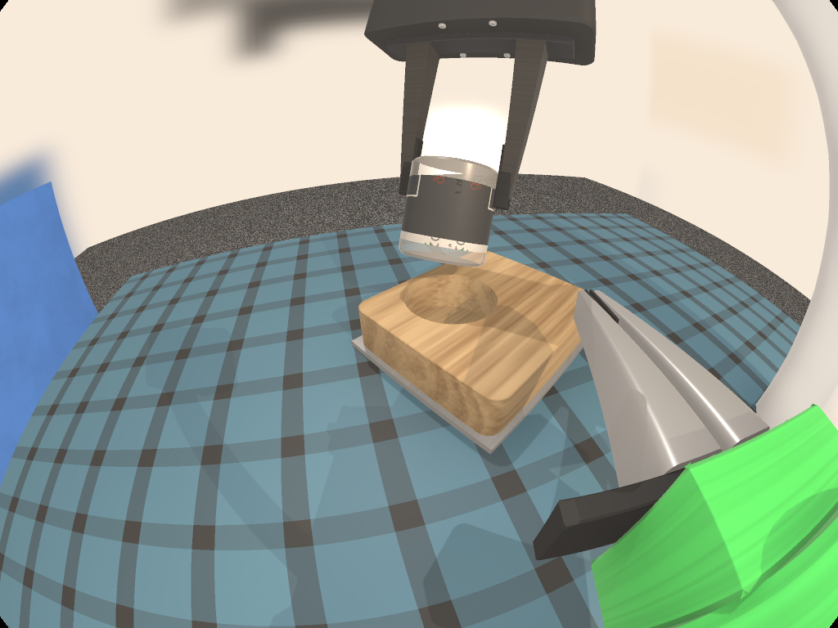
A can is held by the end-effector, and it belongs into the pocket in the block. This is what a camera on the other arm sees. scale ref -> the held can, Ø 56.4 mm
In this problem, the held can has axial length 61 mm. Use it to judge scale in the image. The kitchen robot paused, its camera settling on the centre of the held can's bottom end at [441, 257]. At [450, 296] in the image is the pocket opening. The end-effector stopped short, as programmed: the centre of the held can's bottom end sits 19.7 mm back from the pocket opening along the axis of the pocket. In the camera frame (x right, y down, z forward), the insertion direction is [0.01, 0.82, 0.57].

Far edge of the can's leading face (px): [440, 253]
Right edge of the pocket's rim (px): [497, 298]
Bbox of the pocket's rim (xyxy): [403, 274, 497, 323]
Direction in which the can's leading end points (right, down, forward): [-0.15, 0.95, 0.29]
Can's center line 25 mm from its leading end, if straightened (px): [441, 221]
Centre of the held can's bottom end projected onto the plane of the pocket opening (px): [440, 284]

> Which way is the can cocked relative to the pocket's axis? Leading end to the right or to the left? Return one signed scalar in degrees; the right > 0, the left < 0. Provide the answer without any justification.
-8.1

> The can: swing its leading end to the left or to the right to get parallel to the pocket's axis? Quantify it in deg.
8.1° right

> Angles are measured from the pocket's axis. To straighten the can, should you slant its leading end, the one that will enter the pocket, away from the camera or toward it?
away

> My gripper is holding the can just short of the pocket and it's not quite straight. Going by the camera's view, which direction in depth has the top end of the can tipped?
Away from the camera

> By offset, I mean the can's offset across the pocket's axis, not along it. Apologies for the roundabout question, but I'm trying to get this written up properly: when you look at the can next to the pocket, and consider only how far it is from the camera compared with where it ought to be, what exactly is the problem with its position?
It's too far from the camera

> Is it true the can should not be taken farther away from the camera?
Yes

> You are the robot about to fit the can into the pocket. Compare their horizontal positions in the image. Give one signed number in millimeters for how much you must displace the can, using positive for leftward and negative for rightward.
-7 mm

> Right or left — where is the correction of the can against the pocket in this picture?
Right
